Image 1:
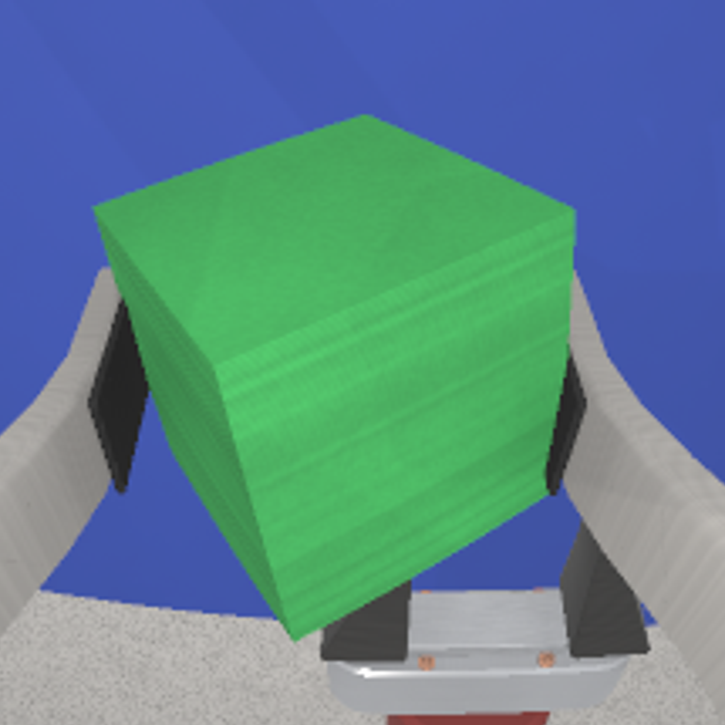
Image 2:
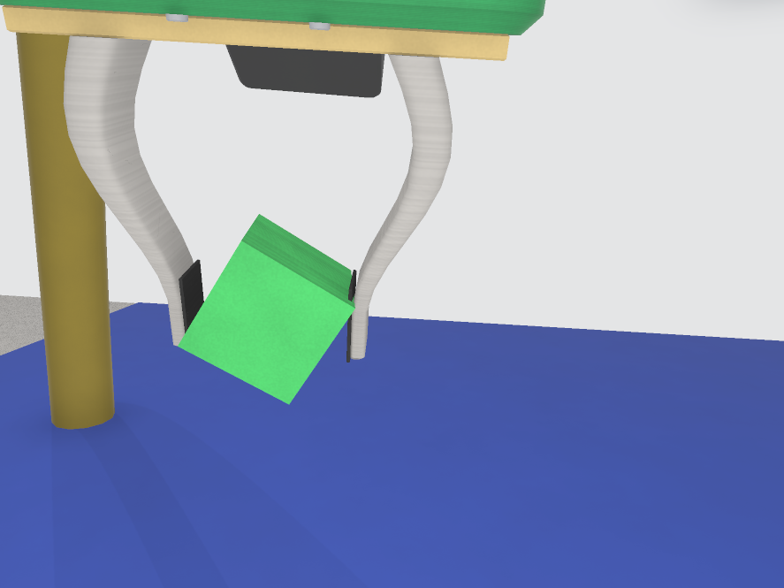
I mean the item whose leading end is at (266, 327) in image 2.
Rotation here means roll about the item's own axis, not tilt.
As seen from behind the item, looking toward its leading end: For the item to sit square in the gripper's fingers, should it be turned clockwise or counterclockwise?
clockwise
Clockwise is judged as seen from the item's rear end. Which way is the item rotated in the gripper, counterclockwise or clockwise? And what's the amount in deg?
counterclockwise, 30.6°
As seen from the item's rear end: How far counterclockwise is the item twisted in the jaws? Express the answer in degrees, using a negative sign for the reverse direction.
30.6
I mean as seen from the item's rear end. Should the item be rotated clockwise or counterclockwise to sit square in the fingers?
clockwise
